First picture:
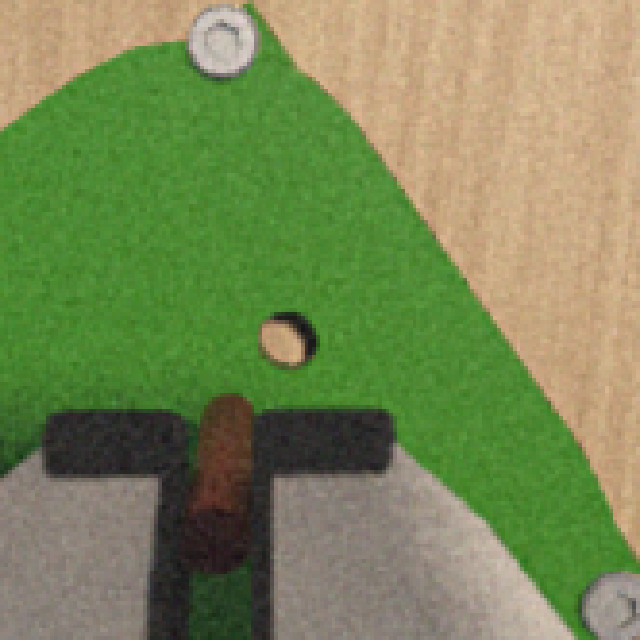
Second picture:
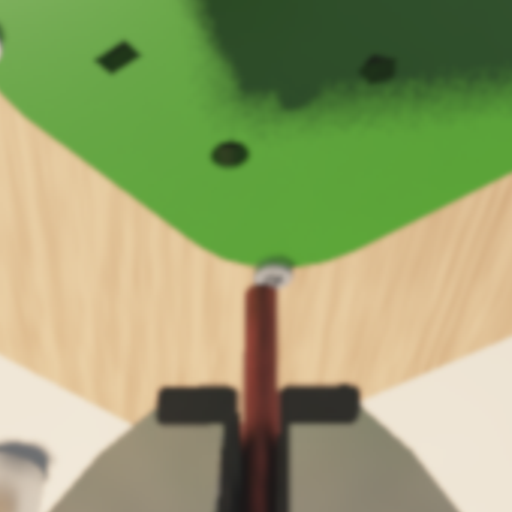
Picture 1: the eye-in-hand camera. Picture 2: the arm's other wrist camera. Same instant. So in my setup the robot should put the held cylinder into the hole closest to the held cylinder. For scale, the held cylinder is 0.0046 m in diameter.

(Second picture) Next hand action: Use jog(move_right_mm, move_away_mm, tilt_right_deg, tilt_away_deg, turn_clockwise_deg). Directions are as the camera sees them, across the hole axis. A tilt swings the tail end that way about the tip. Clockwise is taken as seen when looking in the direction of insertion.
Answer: jog(-2.4, 1.6, 5, 0, 0)

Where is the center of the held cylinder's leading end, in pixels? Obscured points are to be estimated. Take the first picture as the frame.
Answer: [229, 420]

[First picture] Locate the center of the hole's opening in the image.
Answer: [287, 342]

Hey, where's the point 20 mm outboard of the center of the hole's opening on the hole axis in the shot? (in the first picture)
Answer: [267, 384]

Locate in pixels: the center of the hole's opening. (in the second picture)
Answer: [230, 155]

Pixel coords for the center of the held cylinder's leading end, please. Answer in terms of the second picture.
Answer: [261, 293]

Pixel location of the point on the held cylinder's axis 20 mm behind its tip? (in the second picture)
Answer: [260, 426]

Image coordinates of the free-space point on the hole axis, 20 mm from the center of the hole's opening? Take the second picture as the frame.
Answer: [240, 261]

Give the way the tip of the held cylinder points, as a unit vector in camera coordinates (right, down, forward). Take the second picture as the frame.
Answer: [0.00, -0.81, 0.59]

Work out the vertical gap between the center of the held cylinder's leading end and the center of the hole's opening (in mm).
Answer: 26.8

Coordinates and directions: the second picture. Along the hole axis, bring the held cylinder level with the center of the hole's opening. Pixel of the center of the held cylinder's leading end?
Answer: [246, 146]

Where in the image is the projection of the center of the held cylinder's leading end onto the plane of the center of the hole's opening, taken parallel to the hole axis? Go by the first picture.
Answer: [262, 358]

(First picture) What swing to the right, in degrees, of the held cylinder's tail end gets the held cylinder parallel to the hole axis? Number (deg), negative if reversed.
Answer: -5

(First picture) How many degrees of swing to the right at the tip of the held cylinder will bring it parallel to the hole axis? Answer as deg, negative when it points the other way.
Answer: 5
